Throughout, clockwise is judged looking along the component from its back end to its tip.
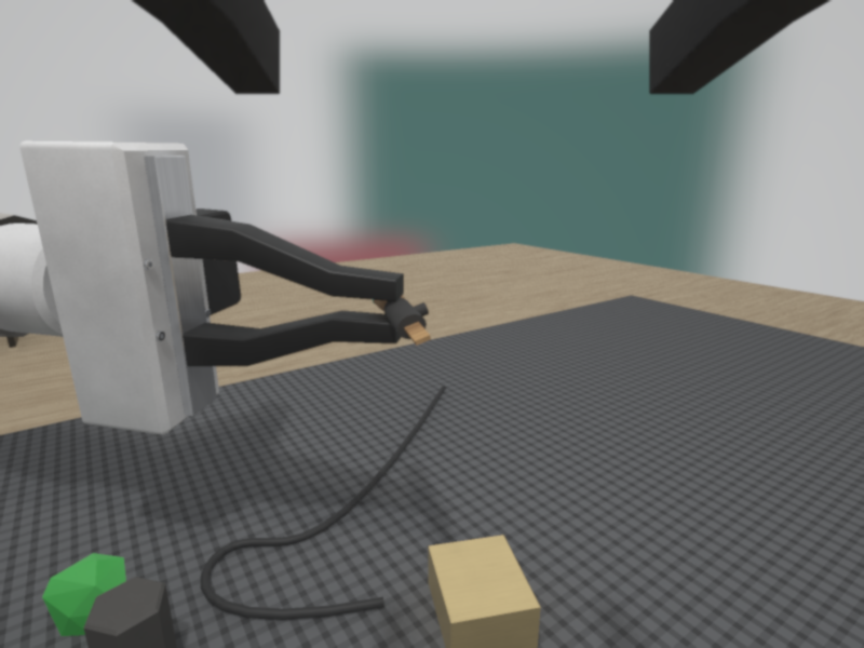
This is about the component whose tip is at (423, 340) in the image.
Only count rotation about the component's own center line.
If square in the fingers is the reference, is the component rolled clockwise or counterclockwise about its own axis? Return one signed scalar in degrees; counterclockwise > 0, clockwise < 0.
-18.2
